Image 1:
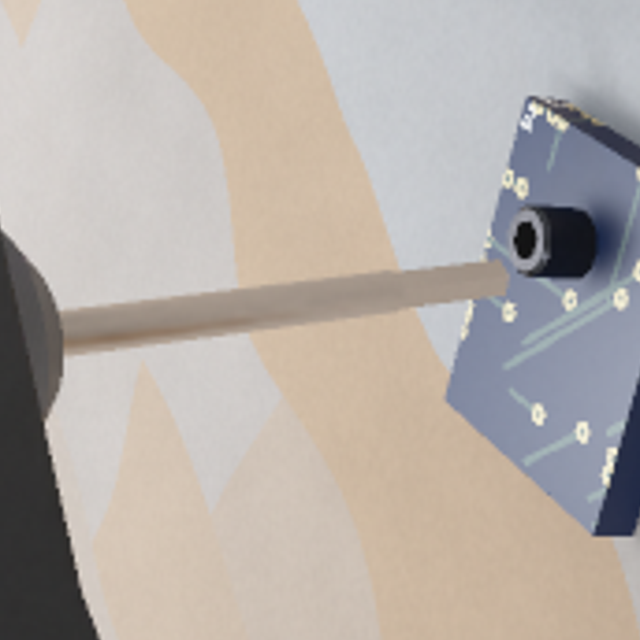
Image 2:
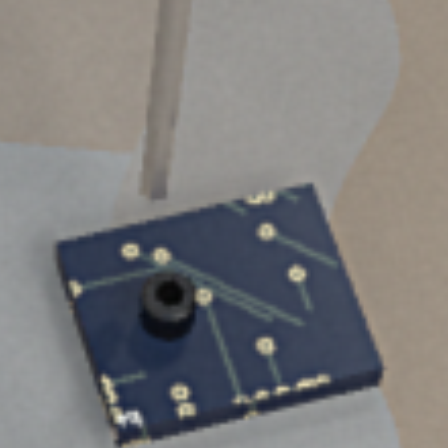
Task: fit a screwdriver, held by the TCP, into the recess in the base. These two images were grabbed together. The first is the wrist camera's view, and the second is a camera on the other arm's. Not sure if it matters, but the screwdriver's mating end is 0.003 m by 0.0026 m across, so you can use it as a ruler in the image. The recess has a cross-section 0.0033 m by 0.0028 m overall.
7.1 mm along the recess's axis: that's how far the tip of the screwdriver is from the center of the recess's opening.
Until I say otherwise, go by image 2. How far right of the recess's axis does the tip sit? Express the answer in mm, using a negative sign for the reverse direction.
-2.5

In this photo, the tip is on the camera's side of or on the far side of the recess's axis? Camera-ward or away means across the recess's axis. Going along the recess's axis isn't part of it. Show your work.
Image 2: tip at [153, 191], recess at [169, 293]
Image 1: tip at [497, 277], recess at [525, 240]
Let g be the gap along the axis, d the offset away from image 2's camera, and s the offset to the right in image 2
s ≈ -2.5 mm
In image 2 it looks 9.6 mm out along the axis: 0.5 g + 0.86 d + 0.01 s = 9.6
In image 1 it looks 1.9 mm out along the axis: 0.82 g - 0.43 d + 0.39 s = 1.9
Solving: g = 7.2 mm, d = 7.0 mm
So: Far side

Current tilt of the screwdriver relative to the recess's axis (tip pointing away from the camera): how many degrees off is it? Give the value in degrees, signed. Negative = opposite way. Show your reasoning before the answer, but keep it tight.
Tip at [153, 191]
20 mm back along its center line: [170, 43]
If it were straight, that would be at [164, 76]
The difference has a component of 35.5 px away from the camera
At about 8.93 px/mm, that's 35.5 / 8.93 = 4.0 mm
Its back end leans asin(4.0 / 20) = 12° that way, so its tip points towards the camera
So: -12
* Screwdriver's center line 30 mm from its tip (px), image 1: [155, 321]
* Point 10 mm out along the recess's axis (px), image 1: [414, 231]
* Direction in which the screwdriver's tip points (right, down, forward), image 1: [0.86, -0.02, 0.51]
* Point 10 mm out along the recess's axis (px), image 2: [175, 240]
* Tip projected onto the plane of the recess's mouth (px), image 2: [150, 229]
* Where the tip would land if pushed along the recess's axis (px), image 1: [578, 283]
